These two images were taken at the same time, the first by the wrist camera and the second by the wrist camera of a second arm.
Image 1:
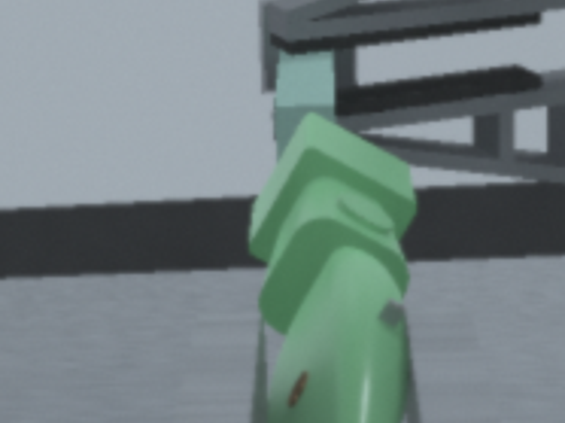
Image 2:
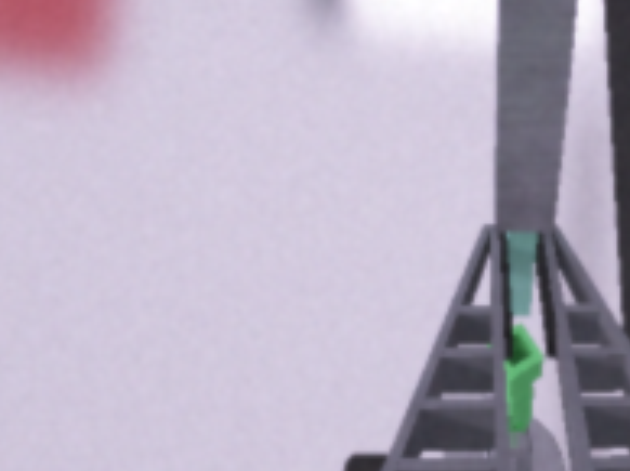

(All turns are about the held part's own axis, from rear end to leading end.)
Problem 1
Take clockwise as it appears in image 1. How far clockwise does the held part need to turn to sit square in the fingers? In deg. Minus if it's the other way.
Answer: -31

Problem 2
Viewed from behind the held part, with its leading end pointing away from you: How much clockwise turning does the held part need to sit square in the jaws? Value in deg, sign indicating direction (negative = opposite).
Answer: -31

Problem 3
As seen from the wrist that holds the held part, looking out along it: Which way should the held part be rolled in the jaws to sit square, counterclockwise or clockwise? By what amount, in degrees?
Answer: 31° counterclockwise
